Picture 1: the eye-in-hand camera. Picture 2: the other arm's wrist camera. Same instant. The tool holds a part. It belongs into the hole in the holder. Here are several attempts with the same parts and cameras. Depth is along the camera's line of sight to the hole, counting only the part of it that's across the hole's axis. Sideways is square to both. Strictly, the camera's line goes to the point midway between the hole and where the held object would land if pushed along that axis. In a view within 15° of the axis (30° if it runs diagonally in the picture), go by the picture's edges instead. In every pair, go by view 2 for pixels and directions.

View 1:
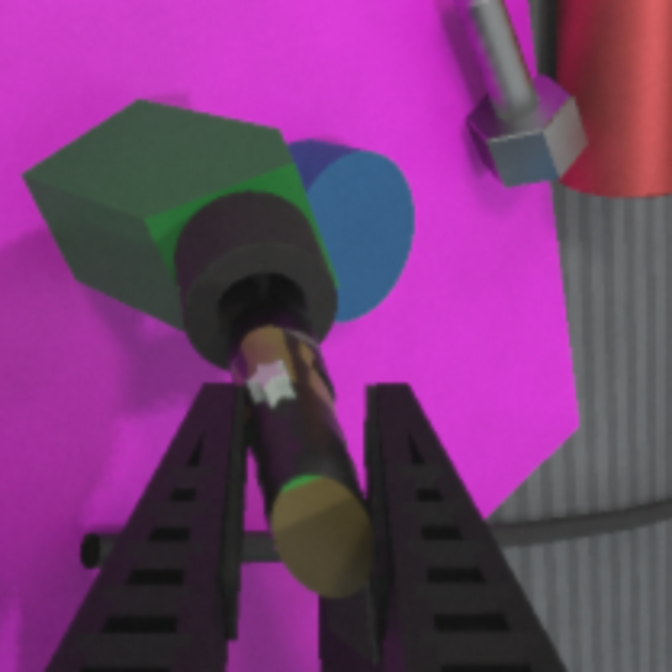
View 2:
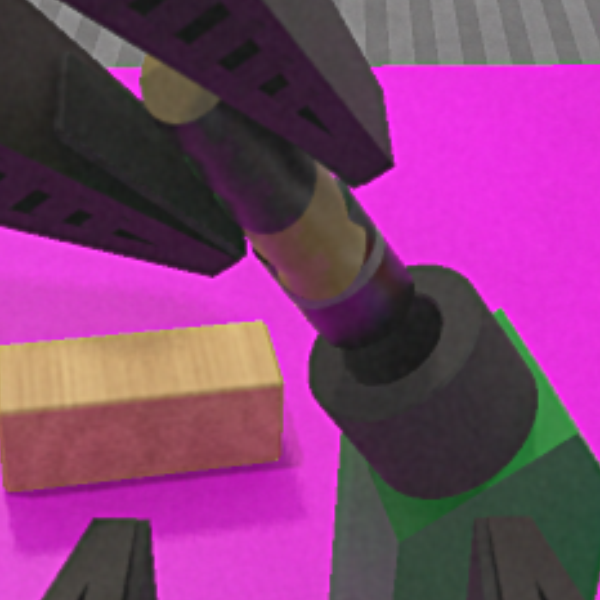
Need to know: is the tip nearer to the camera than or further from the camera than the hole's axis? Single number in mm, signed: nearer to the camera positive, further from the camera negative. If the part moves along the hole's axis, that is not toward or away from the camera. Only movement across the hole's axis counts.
0
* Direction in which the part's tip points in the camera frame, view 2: [0.48, 0.65, 0.59]

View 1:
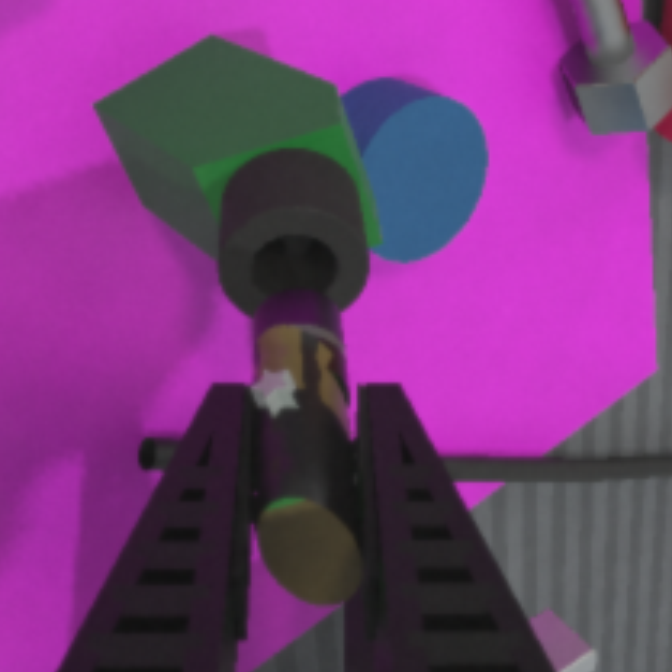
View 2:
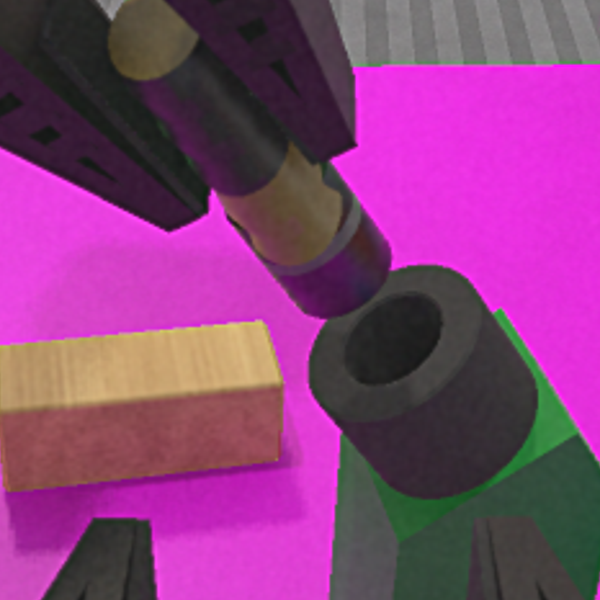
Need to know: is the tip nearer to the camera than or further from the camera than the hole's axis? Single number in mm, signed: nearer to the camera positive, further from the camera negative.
0
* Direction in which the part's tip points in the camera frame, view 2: [0.48, 0.65, 0.59]

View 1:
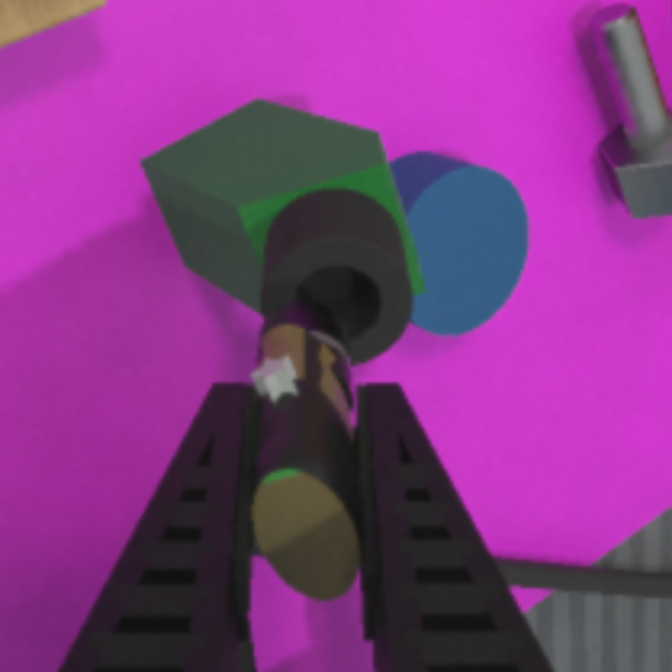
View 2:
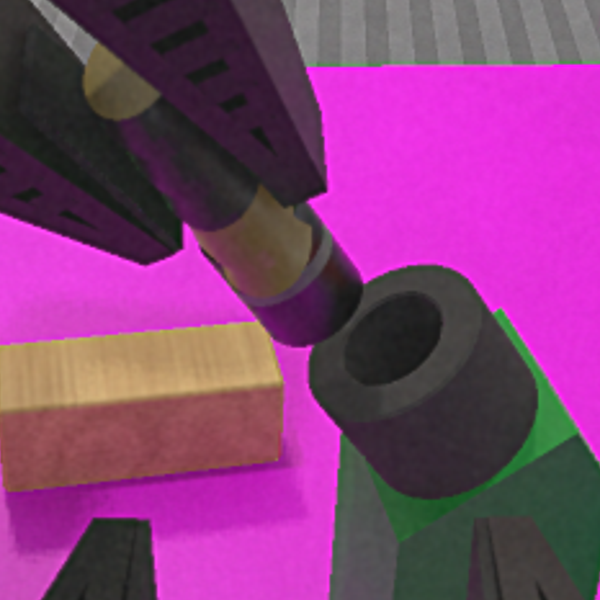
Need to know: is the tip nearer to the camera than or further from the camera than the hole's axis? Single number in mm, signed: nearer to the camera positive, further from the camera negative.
-2
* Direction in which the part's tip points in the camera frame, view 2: [0.47, 0.65, 0.59]

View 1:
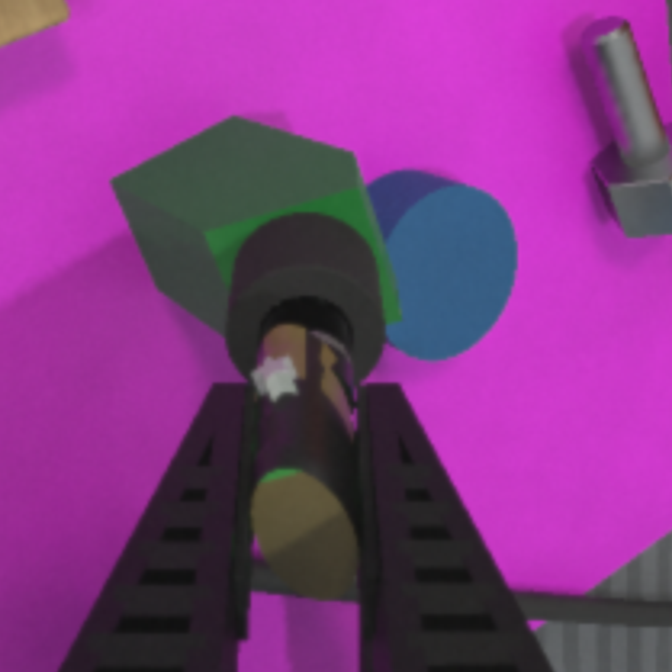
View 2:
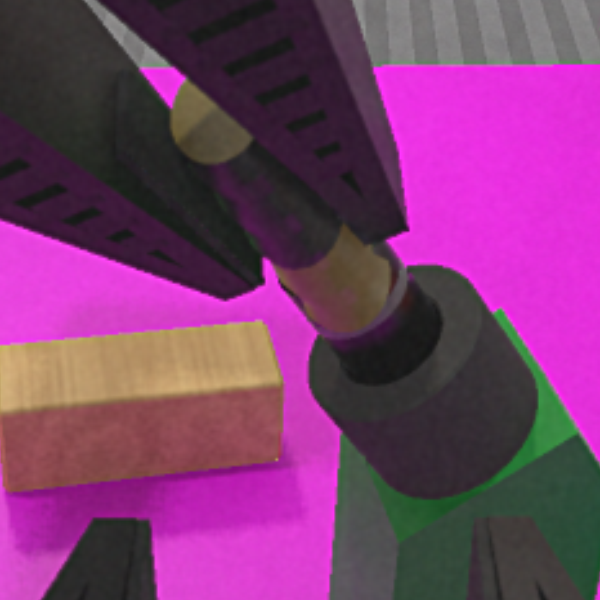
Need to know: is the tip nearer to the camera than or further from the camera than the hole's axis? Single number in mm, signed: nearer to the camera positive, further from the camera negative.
0
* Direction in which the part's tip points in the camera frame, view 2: [0.48, 0.65, 0.59]

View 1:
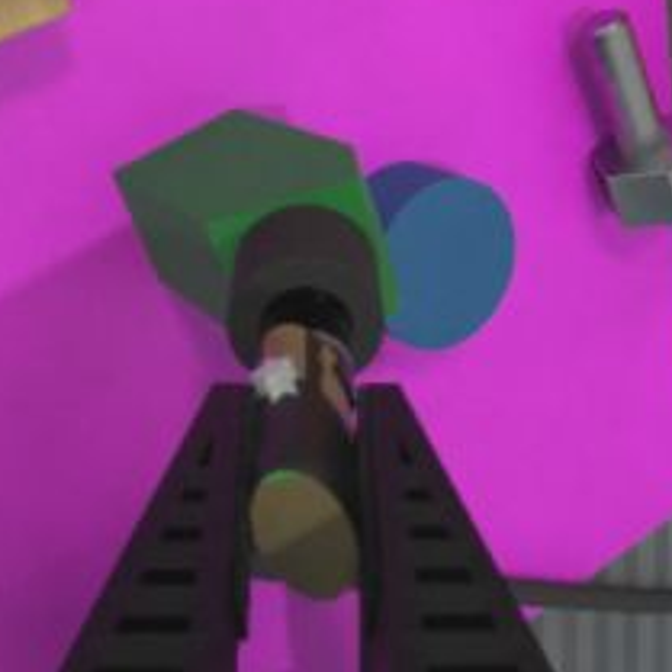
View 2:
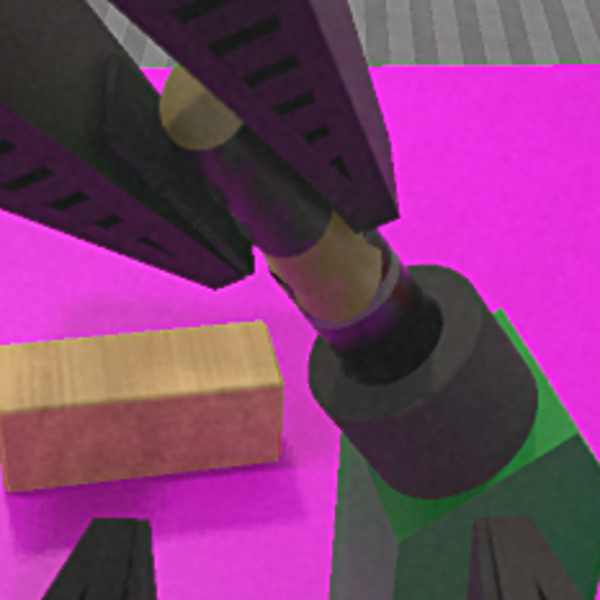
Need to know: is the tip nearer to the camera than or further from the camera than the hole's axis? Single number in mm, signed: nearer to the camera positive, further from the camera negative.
0
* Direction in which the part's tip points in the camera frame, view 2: [0.48, 0.65, 0.59]

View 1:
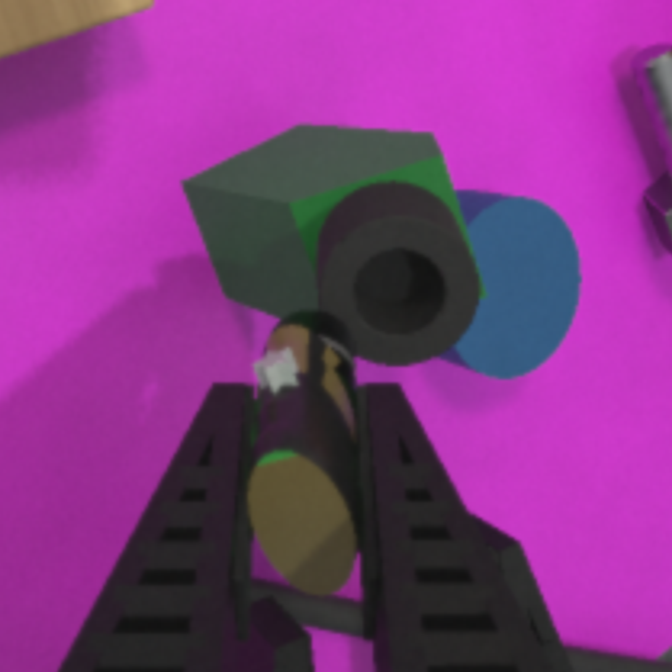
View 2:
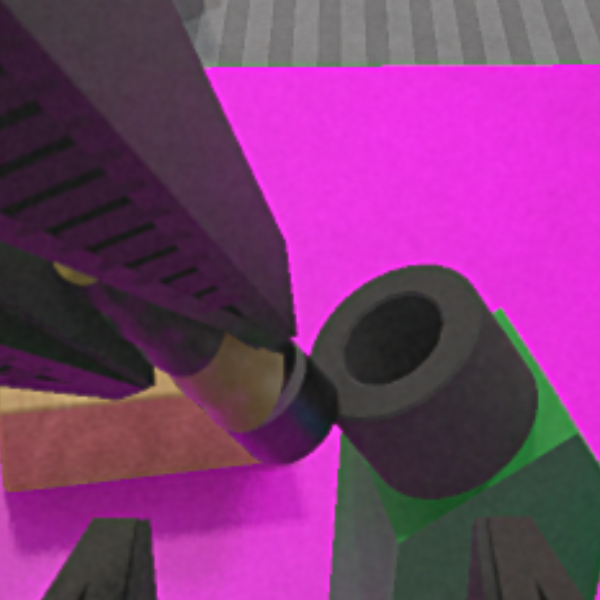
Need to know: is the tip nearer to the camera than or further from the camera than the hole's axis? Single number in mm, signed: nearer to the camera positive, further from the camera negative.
+1
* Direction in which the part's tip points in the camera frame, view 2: [0.51, 0.61, 0.61]
